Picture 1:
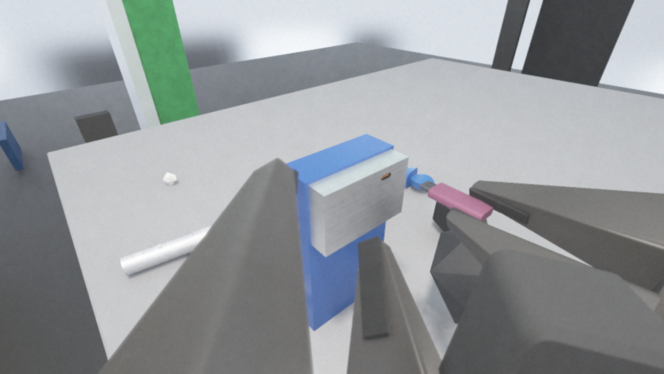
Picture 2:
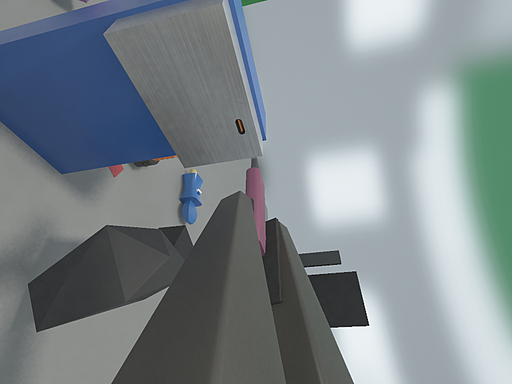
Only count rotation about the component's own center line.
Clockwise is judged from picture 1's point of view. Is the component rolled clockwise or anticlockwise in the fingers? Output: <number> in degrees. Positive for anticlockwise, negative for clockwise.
-25
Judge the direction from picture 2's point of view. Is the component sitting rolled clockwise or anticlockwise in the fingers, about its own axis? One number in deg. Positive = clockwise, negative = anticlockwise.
25
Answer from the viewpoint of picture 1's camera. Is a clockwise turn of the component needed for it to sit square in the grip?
No
